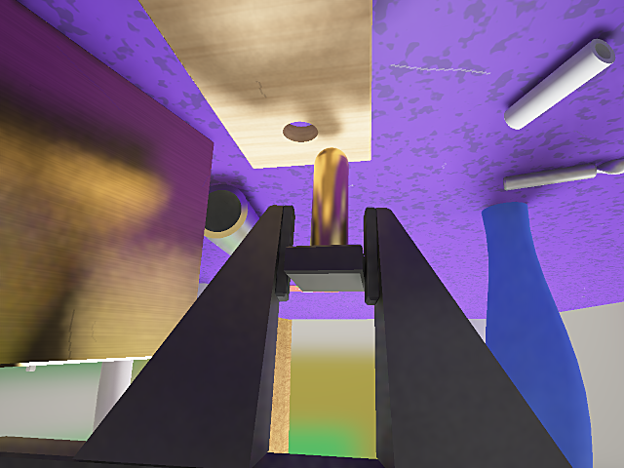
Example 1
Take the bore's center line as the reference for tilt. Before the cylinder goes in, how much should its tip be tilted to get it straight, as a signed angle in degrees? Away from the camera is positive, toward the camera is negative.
-6°

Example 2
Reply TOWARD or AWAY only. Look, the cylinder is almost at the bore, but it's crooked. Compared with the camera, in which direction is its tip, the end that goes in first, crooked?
AWAY

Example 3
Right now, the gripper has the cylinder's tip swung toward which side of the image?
Right

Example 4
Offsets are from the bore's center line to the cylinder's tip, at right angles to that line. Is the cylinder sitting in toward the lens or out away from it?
out

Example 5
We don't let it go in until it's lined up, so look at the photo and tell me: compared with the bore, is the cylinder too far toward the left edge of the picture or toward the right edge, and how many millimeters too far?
Toward the right edge, 7.3 mm

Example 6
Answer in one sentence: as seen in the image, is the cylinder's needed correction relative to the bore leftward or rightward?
Its needed correction is leftward.
